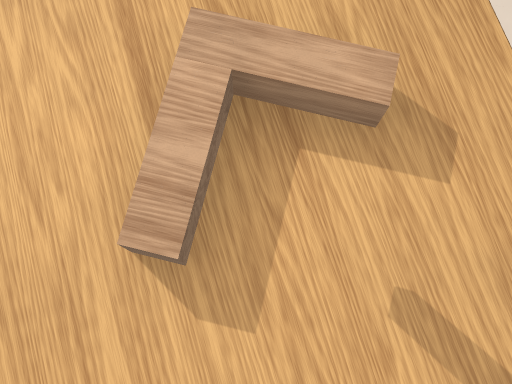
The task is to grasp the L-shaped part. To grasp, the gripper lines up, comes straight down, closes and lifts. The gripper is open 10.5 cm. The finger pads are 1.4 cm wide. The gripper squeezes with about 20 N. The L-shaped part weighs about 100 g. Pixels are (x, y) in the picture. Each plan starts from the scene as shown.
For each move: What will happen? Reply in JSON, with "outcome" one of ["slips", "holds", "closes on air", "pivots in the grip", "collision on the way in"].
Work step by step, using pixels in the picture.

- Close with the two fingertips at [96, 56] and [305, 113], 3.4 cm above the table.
Way in: clear.
Between the pads: nothing. They close 0.4 cm short of it.
Answer: {"outcome": "closes on air"}

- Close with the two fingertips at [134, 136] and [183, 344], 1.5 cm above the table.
Way in: clear.
The fingers overlap it by 1.5 cm from their tips.
They meet a corner or a slope.
That's too steep for friction to hold.
Answer: {"outcome": "slips"}
